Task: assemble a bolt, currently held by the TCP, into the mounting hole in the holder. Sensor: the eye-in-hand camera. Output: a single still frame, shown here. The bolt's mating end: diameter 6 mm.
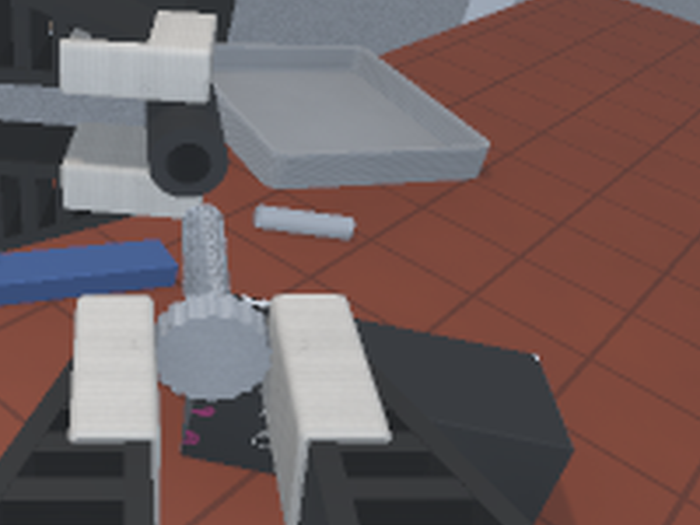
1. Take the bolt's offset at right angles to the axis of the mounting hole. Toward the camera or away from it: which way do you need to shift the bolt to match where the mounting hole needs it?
Toward
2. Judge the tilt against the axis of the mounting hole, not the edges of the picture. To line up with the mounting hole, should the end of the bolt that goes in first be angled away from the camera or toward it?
away
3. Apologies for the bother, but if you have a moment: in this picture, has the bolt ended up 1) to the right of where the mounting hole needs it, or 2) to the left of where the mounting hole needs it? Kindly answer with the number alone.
1
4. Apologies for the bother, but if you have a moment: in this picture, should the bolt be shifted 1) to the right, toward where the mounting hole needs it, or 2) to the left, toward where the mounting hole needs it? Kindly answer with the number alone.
2
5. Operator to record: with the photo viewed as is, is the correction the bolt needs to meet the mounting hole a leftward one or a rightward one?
Leftward
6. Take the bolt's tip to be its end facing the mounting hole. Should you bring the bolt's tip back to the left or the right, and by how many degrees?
The left, 2.1°
